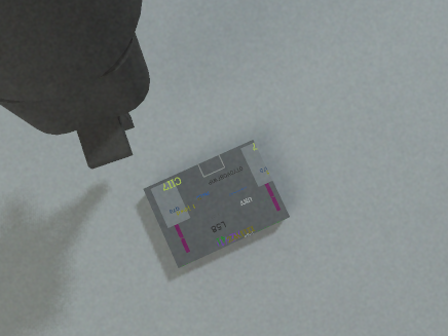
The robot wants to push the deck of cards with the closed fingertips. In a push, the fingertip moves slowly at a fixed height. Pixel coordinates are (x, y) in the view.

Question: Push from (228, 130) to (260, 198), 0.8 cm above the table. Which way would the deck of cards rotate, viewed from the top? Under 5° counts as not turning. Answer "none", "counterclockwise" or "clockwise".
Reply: clockwise
